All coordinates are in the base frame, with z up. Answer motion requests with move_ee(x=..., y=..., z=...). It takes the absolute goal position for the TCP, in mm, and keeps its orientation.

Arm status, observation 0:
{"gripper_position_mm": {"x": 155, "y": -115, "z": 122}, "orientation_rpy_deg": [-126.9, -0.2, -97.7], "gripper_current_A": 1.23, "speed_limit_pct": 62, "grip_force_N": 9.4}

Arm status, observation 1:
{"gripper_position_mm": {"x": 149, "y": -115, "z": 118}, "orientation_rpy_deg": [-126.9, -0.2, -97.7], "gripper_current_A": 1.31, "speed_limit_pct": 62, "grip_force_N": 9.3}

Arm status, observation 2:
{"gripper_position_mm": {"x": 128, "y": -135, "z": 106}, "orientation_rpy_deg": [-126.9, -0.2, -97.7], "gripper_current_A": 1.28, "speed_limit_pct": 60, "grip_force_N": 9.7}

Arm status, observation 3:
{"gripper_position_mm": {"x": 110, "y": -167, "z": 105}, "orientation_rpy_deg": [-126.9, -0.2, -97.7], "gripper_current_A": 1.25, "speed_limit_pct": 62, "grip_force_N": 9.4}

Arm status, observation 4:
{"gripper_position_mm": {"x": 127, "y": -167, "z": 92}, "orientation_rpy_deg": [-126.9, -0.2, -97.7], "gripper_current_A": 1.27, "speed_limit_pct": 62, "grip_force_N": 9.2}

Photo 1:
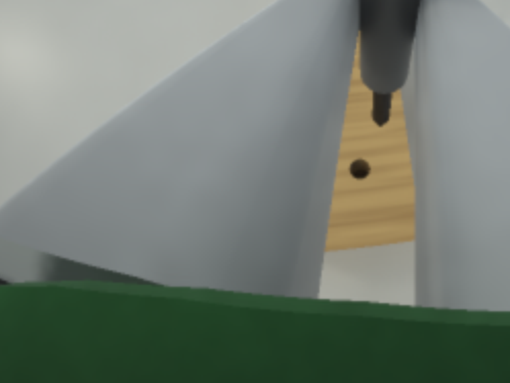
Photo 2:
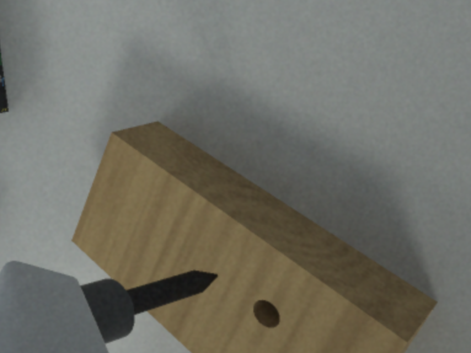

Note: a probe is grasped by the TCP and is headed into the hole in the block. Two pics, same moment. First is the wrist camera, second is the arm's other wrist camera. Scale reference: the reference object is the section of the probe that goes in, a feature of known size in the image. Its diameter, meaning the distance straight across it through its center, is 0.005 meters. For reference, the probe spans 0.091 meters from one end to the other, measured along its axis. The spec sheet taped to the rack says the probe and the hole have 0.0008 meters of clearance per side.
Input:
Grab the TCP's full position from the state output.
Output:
{"x": 127, "y": -167, "z": 92}
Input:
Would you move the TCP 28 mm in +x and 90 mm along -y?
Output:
move_ee(x=155, y=-257, z=92)
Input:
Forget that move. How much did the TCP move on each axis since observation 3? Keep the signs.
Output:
{"x": 17, "y": 0, "z": -13}
